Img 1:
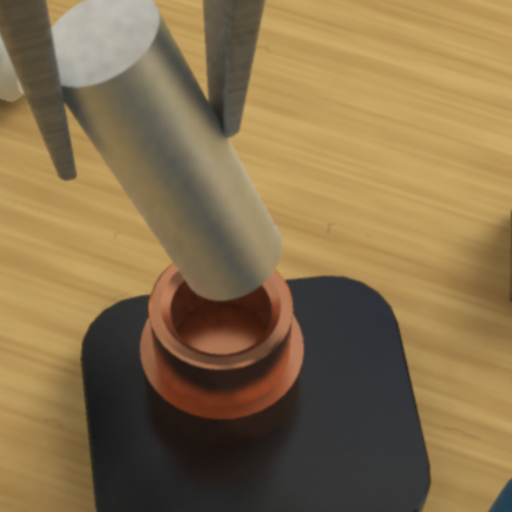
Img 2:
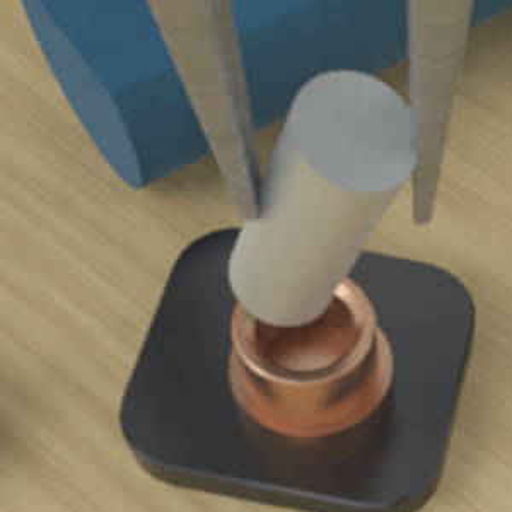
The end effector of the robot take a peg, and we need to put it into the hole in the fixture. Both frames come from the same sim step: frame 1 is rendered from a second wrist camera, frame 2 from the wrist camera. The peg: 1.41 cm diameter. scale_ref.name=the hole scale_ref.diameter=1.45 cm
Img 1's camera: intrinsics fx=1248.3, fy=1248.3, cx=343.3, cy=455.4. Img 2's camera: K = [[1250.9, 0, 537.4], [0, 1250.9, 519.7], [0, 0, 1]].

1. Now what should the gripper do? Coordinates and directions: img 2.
Swing the peg's rear end 16° to the left and 15° further from the camera, pivoting on its leading end. Move the peg 1.9 mm to the right. Then guide it straight in.
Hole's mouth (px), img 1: (221, 305)
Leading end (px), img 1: (232, 257)
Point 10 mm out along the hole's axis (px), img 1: (219, 265)
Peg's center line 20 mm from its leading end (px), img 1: (172, 157)
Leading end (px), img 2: (282, 276)
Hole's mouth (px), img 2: (303, 322)
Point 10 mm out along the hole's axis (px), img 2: (296, 280)
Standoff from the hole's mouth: 10.9 mm
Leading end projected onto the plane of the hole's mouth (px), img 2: (290, 322)
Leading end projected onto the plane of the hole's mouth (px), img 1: (233, 301)
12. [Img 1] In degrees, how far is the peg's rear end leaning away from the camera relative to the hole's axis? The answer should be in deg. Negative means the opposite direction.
5
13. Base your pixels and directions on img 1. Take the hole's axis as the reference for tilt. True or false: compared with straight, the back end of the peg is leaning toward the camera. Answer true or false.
false
